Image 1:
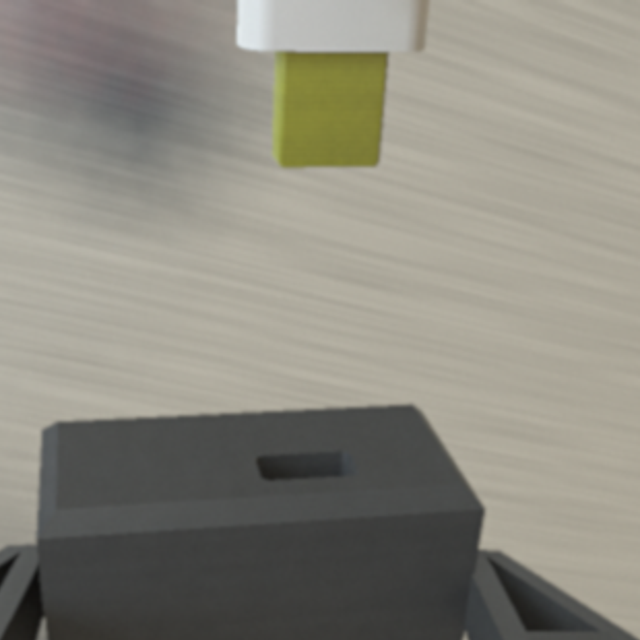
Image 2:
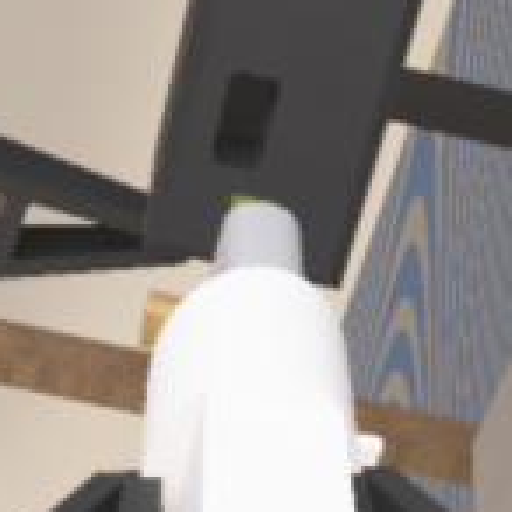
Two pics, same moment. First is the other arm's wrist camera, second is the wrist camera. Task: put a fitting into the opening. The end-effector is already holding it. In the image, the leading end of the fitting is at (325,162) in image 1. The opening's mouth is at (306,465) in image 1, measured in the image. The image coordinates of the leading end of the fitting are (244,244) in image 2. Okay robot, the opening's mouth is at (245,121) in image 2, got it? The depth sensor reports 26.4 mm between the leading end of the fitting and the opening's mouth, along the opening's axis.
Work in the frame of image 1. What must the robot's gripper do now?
It's lined up and straight, so slide it straight in.
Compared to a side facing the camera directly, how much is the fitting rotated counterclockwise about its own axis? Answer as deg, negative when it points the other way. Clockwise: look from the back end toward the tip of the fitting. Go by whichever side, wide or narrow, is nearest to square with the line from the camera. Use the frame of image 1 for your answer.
13
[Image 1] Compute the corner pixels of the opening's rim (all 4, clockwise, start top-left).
(254,456), (348,450), (360,475), (261,481)
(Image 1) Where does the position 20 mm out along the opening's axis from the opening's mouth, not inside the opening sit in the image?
(319,245)
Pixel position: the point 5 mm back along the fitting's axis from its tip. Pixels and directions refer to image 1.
(329,92)
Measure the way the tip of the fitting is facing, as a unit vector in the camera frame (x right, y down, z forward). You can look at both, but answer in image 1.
[-0.03, 0.86, 0.51]
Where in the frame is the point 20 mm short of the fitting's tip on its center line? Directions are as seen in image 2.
(247,371)
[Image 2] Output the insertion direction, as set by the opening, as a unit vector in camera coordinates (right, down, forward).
[-0.02, -0.46, 0.89]
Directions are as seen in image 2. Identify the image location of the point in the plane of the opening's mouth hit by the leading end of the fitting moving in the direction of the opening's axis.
(244,122)
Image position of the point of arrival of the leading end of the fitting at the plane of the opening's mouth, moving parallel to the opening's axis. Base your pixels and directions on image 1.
(307,465)
